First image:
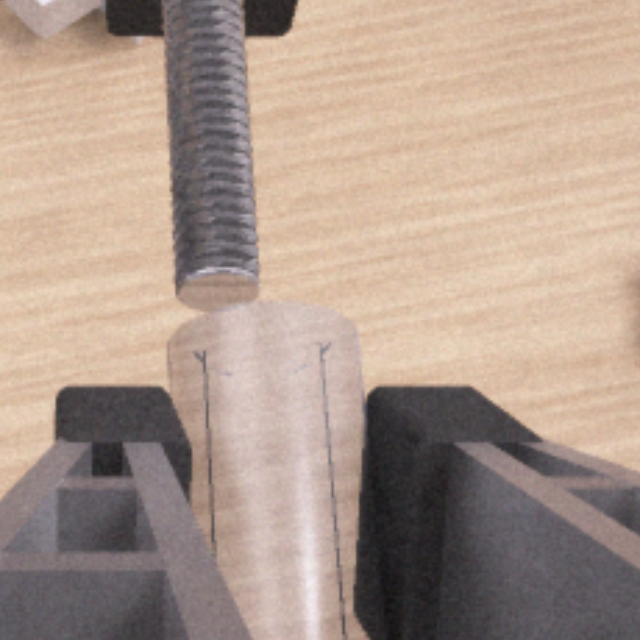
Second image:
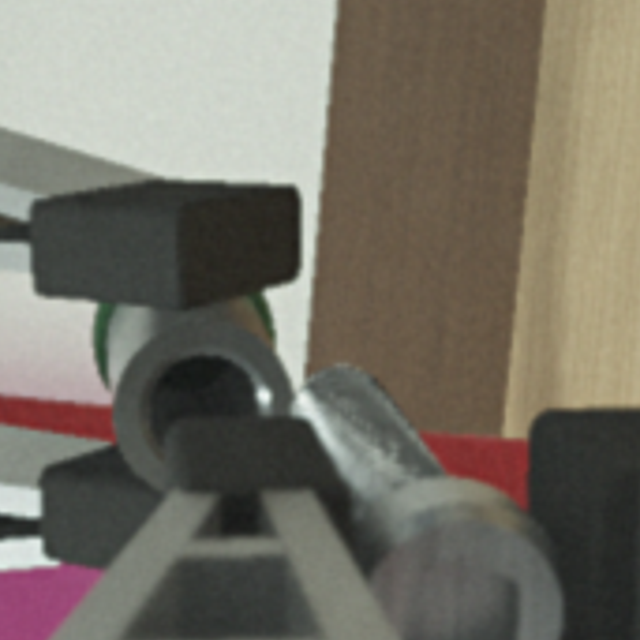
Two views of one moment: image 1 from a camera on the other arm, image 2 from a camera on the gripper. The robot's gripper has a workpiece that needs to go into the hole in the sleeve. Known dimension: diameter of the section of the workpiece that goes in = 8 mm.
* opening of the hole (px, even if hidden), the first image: (261, 345)
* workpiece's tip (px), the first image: (218, 293)
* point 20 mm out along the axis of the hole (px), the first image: (248, 136)
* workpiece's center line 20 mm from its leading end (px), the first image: (208, 107)
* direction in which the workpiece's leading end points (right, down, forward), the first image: [0.00, 0.93, -0.37]
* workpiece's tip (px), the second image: (340, 412)
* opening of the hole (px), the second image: (204, 412)
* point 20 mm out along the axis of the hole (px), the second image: (220, 467)
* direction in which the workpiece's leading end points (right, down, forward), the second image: [-0.01, -0.27, 0.96]
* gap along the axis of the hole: 10 mm
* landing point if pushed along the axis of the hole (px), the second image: (325, 387)
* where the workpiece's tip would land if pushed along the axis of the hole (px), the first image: (223, 397)
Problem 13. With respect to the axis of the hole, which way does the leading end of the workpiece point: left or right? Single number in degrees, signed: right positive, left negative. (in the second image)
0
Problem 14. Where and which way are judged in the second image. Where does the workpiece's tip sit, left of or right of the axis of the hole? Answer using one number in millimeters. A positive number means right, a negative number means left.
+10
